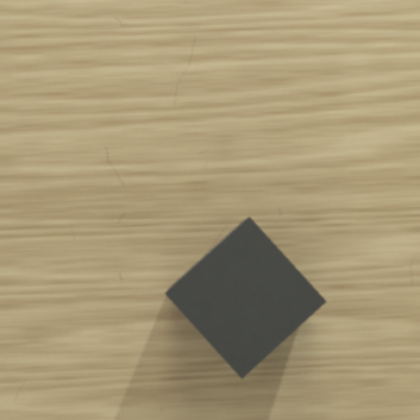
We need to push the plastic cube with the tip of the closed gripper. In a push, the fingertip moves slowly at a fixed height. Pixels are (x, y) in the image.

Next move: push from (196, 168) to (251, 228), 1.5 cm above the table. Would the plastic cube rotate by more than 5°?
Yes.
